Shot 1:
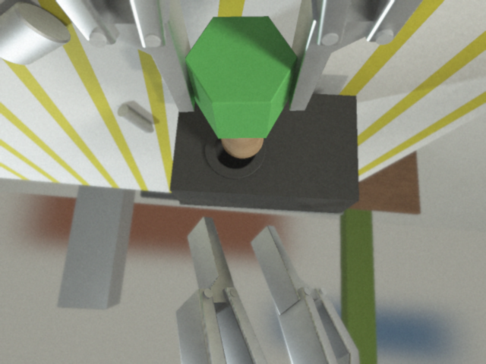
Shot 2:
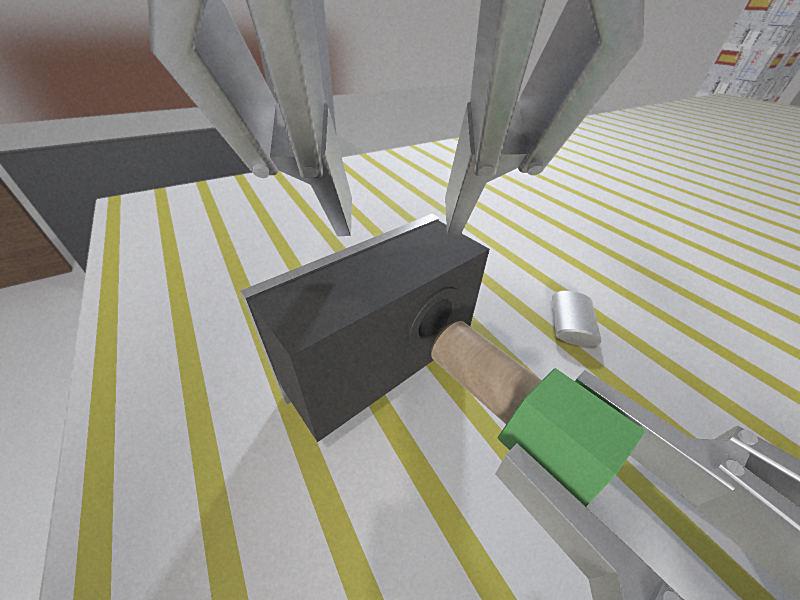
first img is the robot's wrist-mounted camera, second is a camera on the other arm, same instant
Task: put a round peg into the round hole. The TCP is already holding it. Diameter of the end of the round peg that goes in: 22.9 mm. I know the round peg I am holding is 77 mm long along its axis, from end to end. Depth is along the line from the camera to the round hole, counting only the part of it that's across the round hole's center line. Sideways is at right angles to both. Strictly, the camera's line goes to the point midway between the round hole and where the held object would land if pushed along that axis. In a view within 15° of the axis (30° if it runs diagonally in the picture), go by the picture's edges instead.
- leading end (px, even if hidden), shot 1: [242, 139]
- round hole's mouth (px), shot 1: [235, 149]
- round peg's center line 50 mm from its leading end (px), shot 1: [241, 96]
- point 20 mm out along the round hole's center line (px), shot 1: [234, 135]
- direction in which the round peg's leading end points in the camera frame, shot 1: [0.00, 0.25, 0.97]
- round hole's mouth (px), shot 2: [436, 319]
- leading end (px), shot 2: [445, 338]
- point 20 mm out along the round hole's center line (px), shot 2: [467, 343]
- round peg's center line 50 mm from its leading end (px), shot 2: [538, 414]
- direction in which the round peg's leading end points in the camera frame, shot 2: [-0.64, -0.52, 0.56]
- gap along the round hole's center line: 1.07 cm
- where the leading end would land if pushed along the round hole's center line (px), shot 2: [430, 325]
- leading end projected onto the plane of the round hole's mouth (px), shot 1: [242, 146]

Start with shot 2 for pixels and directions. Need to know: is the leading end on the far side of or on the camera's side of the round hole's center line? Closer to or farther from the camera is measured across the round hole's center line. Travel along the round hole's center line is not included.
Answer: camera's side

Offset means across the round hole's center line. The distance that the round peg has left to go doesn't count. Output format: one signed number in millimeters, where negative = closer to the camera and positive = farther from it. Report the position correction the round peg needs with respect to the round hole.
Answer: 0.9

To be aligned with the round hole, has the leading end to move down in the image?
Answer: no
